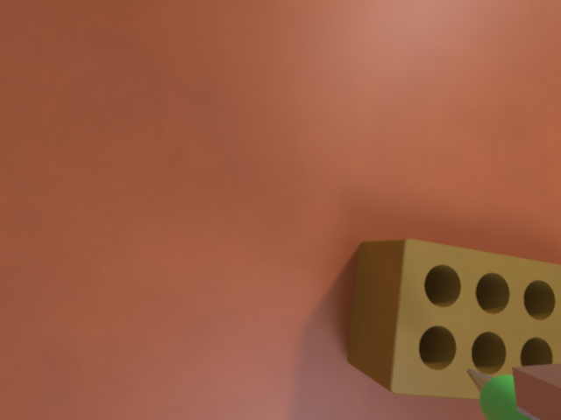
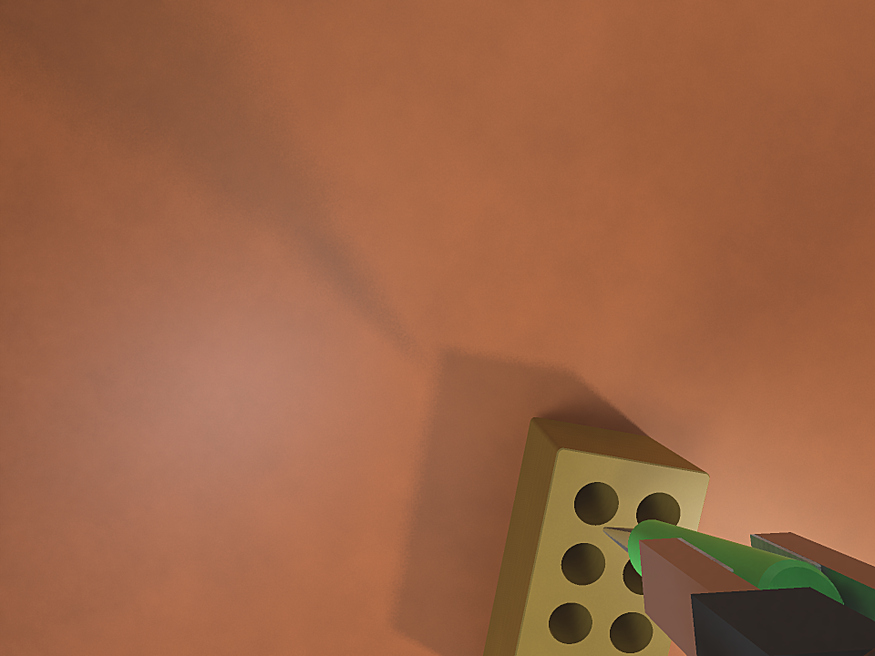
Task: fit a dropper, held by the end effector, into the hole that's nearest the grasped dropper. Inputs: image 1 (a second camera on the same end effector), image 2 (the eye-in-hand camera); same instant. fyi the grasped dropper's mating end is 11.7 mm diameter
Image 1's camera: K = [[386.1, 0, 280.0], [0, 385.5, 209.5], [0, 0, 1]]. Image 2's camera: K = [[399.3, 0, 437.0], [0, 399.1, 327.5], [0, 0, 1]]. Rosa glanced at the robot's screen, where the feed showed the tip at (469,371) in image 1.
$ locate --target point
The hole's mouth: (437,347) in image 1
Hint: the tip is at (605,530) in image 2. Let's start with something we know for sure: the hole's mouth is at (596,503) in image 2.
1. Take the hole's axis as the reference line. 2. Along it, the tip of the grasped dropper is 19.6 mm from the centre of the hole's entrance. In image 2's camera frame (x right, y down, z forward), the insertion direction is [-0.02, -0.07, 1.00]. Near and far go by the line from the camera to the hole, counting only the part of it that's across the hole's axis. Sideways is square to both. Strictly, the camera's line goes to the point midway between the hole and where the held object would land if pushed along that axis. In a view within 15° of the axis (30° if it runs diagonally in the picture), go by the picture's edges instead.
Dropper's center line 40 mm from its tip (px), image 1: (517,411)
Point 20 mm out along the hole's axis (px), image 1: (469,359)
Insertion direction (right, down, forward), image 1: [-0.25, 0.10, 0.96]
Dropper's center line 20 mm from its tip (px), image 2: (632,541)
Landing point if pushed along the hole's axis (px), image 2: (585,503)
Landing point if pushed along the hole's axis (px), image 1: (438,358)
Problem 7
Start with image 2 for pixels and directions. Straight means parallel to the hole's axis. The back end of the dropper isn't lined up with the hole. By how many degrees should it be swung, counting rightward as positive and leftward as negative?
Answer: -14°
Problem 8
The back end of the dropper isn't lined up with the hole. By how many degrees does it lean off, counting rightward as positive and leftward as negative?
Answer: +14°
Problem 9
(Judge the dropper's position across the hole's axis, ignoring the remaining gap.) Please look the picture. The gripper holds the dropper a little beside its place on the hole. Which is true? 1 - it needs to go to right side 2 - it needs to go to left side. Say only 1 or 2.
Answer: 1
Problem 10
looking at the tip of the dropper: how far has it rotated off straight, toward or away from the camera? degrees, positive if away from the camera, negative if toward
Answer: +16°
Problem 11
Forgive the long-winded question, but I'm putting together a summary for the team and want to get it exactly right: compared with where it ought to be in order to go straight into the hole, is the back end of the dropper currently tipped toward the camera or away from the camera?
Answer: Toward
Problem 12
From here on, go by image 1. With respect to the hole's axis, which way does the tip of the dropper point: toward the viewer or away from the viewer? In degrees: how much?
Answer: Away, 20°
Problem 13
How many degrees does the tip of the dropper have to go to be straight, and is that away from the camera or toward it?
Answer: 20°, toward the camera
